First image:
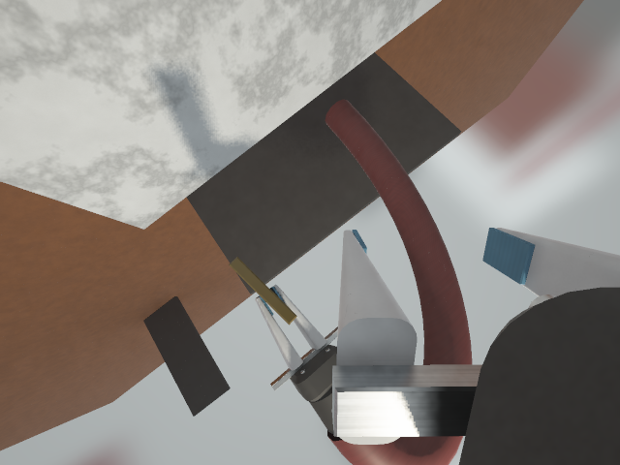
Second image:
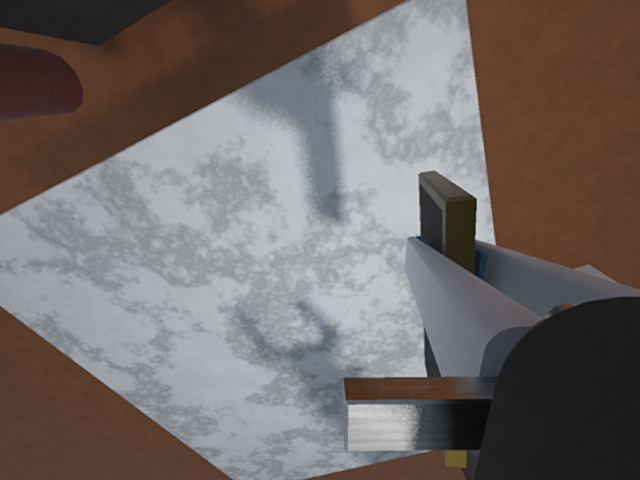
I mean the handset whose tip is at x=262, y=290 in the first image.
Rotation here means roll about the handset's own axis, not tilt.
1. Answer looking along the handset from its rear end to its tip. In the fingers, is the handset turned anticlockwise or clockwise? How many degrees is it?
11° clockwise
